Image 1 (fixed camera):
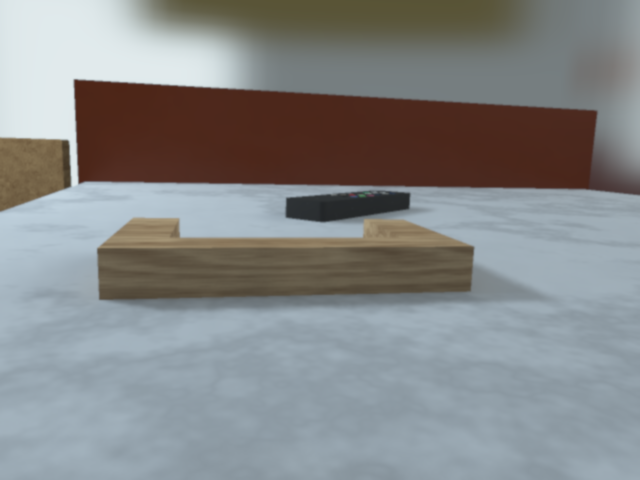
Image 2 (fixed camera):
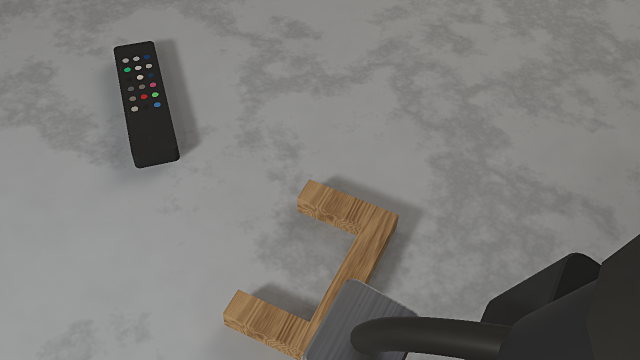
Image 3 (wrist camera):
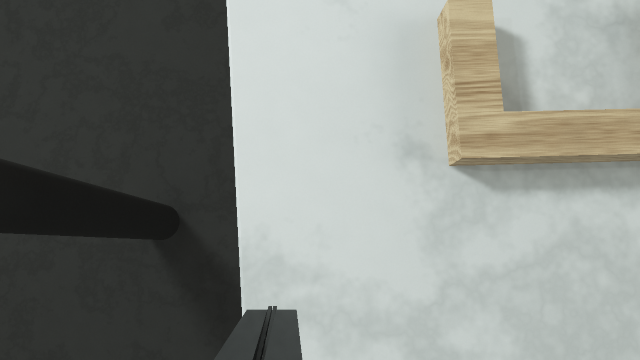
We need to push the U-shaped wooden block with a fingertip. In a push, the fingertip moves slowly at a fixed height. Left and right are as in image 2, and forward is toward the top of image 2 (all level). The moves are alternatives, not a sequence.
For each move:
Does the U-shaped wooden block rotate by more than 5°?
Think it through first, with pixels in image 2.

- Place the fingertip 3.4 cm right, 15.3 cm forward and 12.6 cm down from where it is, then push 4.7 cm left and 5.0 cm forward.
Center of mass: [328, 273]
Path: [382, 319] to [328, 268]
Looking along the push, its line passes 0.3 cm right of the center of mass.
That leaves almost no lever to turn it.
Answer: No.

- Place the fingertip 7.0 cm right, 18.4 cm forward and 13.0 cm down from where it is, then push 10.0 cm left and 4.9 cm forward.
Center of mass: [328, 273]
Path: [421, 290] to [309, 243]
Looking along the push, its line passes 2.3 cm right of the center of mass.
Pushing on the right turns it counterclockwise.
Answer: Yes.

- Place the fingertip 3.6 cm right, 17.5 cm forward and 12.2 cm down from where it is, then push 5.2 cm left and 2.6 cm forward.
Center of mass: [328, 273]
Path: [384, 294] to [324, 268]
The line of the push goes through the center of mass.
That leaves almost no lever to turn it.
Answer: No.

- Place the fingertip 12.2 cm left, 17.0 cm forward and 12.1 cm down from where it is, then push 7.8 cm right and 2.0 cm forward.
Center of mass: [328, 273]
Path: [202, 296] to [294, 278]
Looking along the push, its line passes 0.1 cm right of the center of mass.
That leaves almost no lever to turn it.
Answer: No.

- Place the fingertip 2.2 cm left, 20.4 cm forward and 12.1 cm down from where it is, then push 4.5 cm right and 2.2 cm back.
Center of mass: [328, 273]
Path: [318, 265] to [369, 287]
The line of the push goes through the center of mass.
That leaves almost no lever to turn it.
Answer: No.

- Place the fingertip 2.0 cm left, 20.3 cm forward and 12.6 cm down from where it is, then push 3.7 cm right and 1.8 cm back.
Center of mass: [328, 273]
Path: [320, 268] to [362, 286]
Looking along the push, its line passes 0.1 cm left of the center of mass.
That leaves almost no lever to turn it.
Answer: No.

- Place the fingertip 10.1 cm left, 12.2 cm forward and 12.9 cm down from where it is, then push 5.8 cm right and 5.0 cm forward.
Center of mass: [328, 273]
Path: [222, 353] to [293, 300]
The line of the push goes through the center of mass.
That leaves almost no lever to turn it.
Answer: No.
